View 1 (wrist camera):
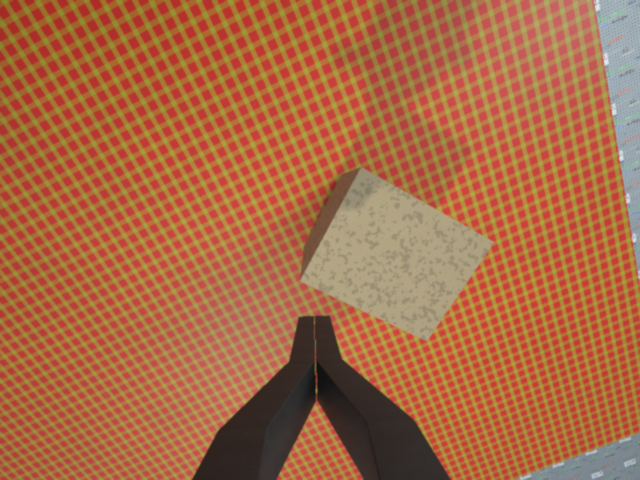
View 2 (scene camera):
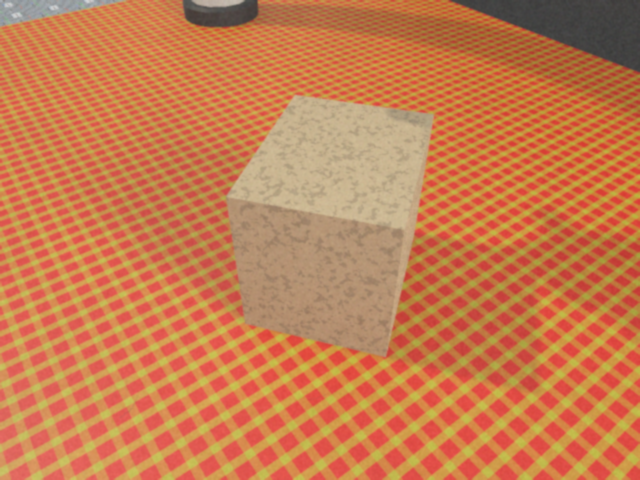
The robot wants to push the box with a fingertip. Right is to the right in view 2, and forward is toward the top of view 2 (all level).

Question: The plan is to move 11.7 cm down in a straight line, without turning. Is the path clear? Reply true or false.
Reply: false
